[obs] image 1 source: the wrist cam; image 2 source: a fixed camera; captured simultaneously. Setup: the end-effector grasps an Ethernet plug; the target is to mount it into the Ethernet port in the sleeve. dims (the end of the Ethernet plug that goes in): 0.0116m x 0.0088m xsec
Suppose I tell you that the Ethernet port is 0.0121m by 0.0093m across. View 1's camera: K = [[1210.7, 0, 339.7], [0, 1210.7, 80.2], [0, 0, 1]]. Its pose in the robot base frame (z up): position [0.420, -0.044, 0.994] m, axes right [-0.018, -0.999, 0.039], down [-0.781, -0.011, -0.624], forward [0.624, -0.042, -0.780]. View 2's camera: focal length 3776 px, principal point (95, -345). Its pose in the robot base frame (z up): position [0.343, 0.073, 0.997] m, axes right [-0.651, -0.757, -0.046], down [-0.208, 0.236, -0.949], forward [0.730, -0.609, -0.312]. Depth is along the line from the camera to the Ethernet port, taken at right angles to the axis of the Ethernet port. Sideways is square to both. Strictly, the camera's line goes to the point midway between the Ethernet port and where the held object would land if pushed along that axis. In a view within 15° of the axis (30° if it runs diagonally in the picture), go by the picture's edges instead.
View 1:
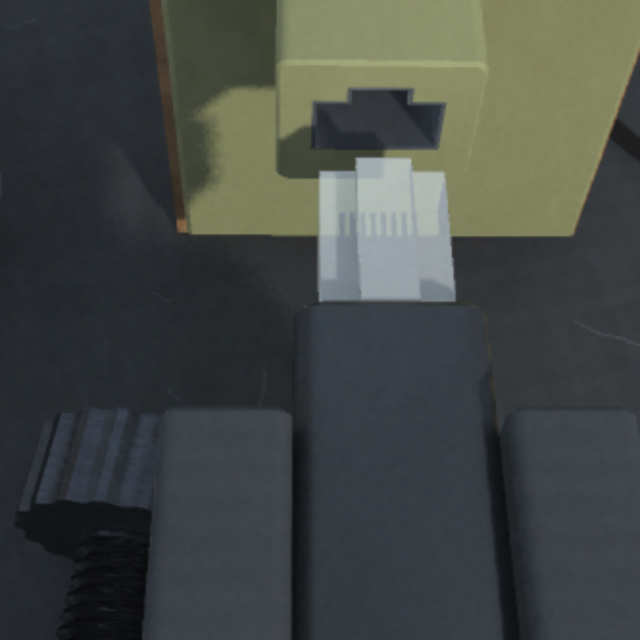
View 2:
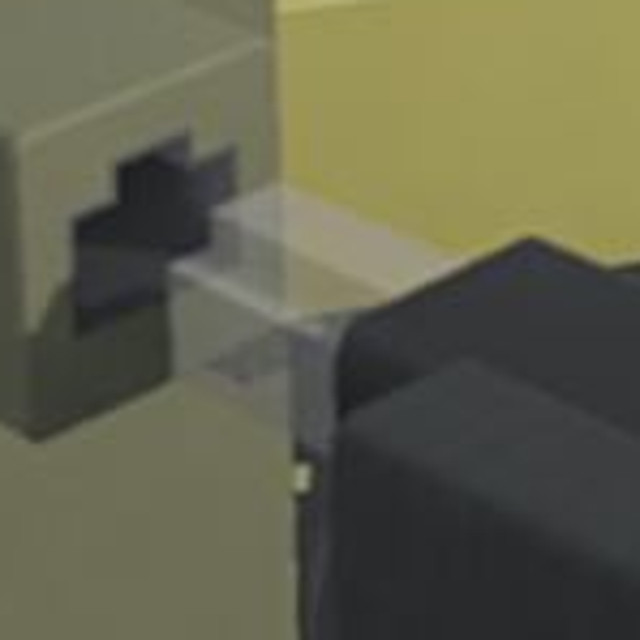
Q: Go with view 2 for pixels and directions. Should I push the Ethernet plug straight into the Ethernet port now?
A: Yes. It's lined up and straight, so push it straight in.
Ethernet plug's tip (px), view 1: (380, 189)
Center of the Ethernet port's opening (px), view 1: (377, 126)
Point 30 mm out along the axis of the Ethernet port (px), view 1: (390, 416)
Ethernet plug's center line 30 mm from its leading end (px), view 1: (394, 506)
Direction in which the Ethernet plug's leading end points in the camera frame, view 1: [-0.02, -0.78, 0.62]
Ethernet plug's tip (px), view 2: (244, 283)
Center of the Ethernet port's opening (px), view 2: (155, 240)
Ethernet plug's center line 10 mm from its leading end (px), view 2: (371, 345)
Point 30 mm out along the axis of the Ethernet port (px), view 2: (544, 428)
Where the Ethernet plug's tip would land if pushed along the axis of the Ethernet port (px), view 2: (155, 240)
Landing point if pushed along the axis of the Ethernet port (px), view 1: (377, 126)

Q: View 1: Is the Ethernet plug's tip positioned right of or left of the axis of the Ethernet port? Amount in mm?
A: 0.0 mm
